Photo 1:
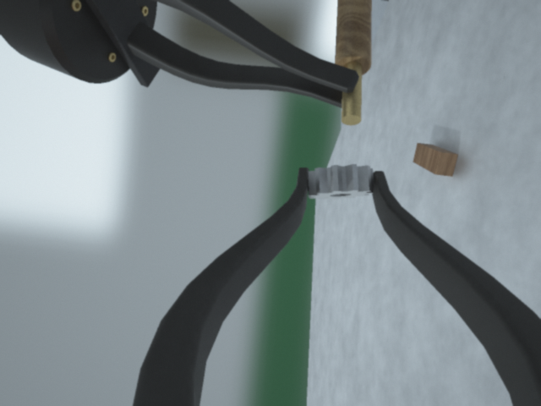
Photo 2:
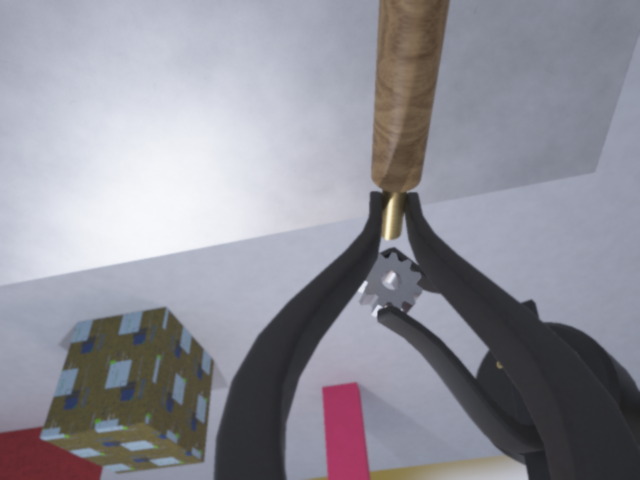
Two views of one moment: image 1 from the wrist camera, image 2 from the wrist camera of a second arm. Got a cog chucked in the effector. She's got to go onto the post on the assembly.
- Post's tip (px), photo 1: [351, 120]
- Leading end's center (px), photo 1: [339, 171]
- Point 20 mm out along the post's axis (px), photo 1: [350, 164]
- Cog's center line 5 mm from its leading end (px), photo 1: [340, 183]
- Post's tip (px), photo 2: [390, 231]
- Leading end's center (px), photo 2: [391, 279]
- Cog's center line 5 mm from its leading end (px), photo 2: [388, 285]
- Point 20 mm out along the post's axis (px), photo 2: [386, 264]
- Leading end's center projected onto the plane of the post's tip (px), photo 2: [396, 240]
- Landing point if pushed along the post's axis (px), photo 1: [341, 117]

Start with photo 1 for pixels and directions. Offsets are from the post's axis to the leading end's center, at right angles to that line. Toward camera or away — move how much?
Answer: 2.5 mm away from the camera.

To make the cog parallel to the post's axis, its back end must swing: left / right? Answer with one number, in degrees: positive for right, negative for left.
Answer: -5

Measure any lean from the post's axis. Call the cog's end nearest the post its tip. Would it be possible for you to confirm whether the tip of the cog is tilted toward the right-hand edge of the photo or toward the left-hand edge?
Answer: It is tilted toward the left-hand edge.

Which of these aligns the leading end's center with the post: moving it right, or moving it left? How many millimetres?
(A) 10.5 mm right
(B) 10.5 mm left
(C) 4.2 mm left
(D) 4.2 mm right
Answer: D

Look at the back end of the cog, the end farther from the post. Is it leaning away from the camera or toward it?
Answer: Away

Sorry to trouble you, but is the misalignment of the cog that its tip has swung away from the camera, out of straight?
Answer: No
